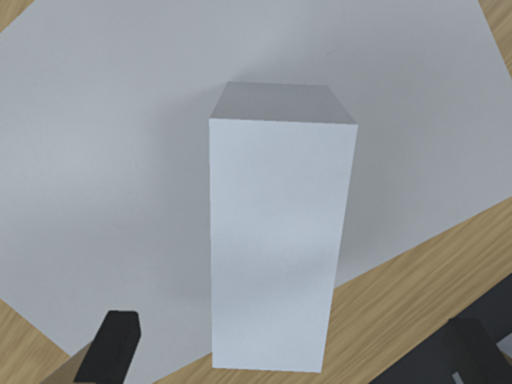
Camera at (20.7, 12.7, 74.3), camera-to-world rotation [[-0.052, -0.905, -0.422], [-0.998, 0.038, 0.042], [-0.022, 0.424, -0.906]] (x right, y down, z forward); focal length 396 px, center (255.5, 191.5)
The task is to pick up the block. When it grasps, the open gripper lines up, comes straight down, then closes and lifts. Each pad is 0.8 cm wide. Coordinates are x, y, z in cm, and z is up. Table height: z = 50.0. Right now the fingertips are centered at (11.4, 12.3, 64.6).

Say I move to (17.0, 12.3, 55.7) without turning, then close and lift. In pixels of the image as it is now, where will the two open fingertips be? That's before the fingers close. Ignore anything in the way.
(173, 94) and (382, 96)

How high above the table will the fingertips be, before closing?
5.7 cm

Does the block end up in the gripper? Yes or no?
No
